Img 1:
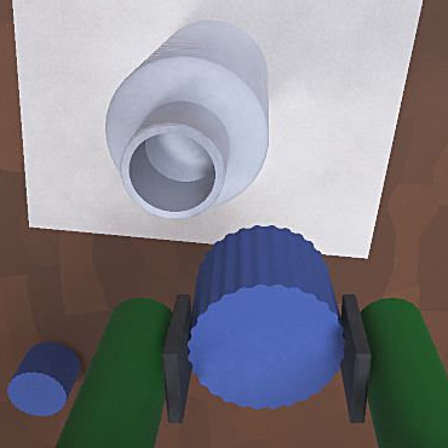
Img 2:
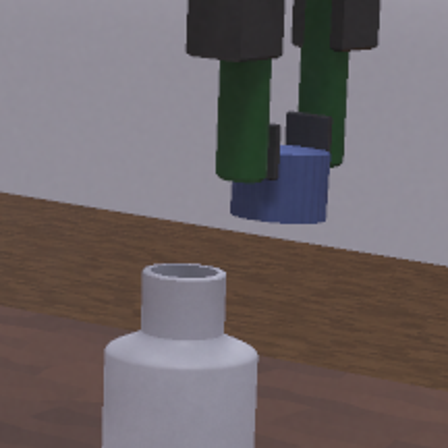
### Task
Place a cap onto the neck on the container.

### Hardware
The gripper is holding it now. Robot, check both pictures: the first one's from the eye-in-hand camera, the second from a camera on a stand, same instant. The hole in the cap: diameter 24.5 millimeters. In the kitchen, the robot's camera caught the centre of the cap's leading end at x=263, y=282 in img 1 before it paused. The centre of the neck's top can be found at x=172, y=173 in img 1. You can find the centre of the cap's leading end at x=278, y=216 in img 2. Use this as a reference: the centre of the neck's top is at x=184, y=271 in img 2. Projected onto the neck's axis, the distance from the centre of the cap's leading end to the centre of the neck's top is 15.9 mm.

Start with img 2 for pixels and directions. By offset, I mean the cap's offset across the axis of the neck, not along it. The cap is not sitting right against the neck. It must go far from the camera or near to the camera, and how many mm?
Near to the camera, by 8.4 mm.
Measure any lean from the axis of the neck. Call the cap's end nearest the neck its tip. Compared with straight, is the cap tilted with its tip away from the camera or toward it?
It's tilted with its tip toward the camera.
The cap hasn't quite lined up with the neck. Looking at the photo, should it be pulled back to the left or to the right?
It should be pulled back to the left.
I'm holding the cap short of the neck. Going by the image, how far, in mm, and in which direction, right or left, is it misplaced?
26.3 mm, right
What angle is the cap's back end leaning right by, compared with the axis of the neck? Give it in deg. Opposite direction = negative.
1
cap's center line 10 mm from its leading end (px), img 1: x=264, y=313
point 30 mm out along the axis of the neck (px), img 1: x=143, y=243
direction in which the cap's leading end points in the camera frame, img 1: [-0.04, -0.38, 0.93]
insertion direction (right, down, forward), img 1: [0.00, -0.38, 0.93]
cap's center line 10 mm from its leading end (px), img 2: x=280, y=183
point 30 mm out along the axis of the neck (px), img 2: x=188, y=168
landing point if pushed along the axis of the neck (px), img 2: x=275, y=270
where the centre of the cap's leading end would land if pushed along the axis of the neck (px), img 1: x=263, y=242
